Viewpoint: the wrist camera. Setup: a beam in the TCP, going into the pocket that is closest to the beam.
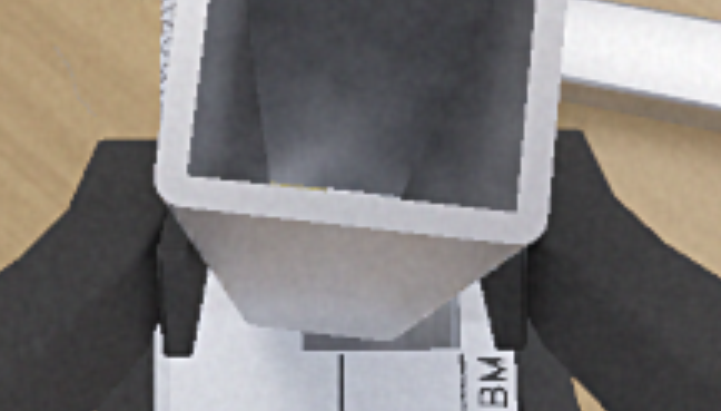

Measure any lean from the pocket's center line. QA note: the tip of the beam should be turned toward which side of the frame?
Right

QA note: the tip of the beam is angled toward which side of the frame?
Left

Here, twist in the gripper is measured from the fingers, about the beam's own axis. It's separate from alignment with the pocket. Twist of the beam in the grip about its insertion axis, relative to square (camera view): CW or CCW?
CW

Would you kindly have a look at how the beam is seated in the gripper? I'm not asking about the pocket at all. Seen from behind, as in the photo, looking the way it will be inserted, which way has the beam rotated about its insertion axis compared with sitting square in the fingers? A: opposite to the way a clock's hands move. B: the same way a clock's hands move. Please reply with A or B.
B

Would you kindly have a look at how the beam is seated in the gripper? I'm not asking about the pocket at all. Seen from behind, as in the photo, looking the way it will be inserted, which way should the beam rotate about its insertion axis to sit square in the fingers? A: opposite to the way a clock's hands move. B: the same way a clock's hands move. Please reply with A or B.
A

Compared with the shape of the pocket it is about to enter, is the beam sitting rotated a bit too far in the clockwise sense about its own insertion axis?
Yes

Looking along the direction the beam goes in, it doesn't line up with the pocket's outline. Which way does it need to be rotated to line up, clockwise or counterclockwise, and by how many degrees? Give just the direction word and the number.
counterclockwise 7

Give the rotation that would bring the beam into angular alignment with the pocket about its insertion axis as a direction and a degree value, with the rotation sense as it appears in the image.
anticlockwise 7 deg

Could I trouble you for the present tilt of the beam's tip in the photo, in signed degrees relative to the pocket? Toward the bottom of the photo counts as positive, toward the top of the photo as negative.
-7°

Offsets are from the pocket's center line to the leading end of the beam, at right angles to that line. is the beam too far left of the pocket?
yes

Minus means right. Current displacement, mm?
7 mm

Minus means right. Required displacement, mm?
-7 mm
